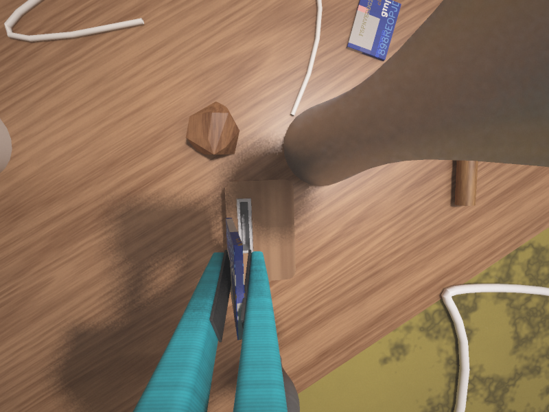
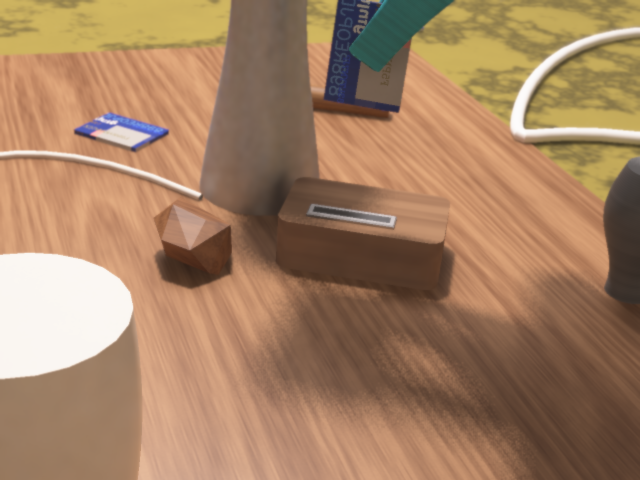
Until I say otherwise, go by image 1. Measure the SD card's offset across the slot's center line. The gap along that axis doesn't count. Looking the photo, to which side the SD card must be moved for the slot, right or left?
Right

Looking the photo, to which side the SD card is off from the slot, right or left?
Left

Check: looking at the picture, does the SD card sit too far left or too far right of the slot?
Too far left

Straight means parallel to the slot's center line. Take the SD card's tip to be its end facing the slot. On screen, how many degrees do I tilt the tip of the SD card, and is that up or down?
2°, down

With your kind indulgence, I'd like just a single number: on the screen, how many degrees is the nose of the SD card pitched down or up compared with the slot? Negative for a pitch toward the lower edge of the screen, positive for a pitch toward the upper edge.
+2°

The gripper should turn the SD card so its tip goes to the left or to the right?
So the tip goes to the right.
